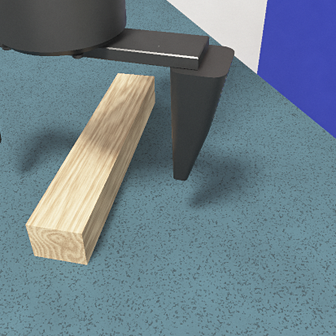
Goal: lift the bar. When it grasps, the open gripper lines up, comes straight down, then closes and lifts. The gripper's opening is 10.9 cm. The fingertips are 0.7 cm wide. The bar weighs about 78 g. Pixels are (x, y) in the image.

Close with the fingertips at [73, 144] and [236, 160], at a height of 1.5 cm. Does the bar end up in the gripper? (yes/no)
yes
